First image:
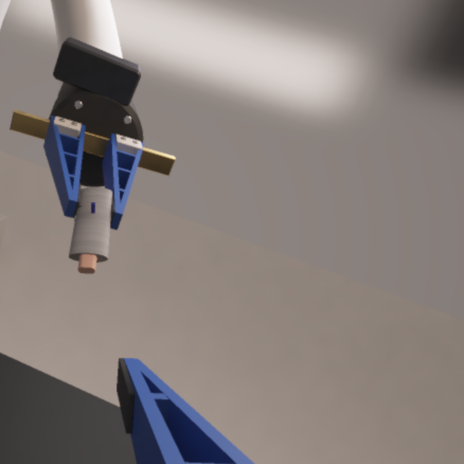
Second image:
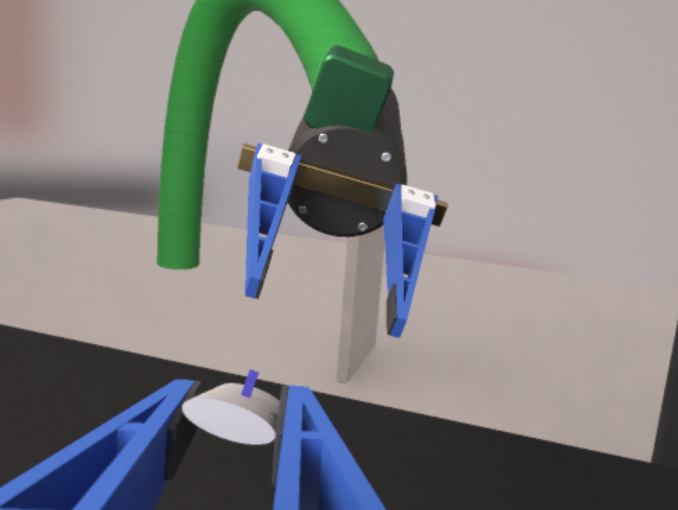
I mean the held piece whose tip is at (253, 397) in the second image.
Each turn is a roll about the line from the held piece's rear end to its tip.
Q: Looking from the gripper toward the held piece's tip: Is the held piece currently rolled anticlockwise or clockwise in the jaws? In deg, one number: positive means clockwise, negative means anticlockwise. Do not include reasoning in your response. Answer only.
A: 15.7
